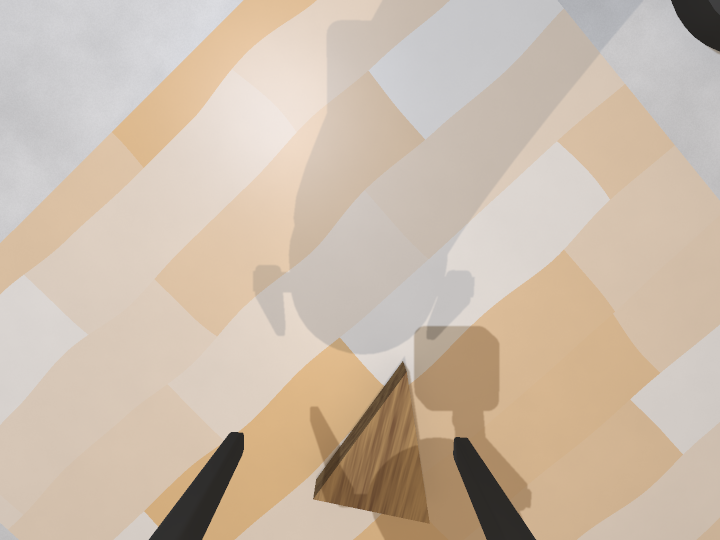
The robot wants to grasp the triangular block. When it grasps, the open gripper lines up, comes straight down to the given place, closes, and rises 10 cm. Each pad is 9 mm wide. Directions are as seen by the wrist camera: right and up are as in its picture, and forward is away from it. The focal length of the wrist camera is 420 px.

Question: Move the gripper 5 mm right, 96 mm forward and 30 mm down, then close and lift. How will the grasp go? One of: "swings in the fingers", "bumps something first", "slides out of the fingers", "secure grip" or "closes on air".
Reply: secure grip

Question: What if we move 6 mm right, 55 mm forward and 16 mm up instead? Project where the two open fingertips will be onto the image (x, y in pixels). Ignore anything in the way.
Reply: (287, 361) and (440, 365)

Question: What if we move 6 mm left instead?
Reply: (225, 442) and (435, 446)
